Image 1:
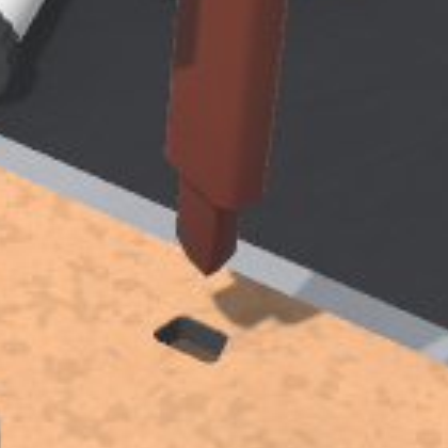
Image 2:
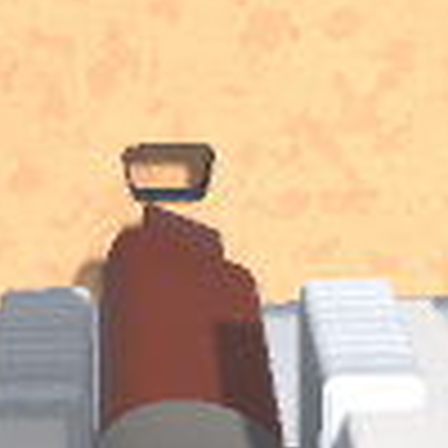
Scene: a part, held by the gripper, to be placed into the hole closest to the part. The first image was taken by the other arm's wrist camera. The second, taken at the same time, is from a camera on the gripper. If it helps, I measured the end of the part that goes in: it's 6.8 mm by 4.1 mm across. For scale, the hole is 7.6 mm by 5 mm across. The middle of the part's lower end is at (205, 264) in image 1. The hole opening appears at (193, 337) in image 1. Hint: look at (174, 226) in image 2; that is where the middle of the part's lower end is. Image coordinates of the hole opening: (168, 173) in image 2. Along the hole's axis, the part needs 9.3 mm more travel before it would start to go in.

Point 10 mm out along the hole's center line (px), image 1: (199, 267)
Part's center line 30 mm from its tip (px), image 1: (228, 24)
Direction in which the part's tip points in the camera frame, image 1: [-0.06, 0.75, 0.66]
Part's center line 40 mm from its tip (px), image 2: (191, 442)
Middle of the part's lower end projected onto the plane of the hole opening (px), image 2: (170, 190)
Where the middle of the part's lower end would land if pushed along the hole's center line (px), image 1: (200, 329)
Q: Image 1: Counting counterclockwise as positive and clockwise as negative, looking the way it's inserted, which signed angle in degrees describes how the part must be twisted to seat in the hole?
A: 24°
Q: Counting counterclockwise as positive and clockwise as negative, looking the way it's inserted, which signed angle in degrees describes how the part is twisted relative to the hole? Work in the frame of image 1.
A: -24°
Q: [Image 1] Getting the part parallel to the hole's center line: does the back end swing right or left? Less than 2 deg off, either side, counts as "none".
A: none
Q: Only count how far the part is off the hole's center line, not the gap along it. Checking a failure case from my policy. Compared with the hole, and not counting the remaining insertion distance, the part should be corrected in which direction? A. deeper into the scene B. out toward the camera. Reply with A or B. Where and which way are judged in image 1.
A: B
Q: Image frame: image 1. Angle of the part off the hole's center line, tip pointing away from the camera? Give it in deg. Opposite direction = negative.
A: 0
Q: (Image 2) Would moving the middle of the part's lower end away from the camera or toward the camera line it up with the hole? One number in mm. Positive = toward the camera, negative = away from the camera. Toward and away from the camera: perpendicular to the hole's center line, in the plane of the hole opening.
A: 1.6
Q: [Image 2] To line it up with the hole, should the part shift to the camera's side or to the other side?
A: the camera's side
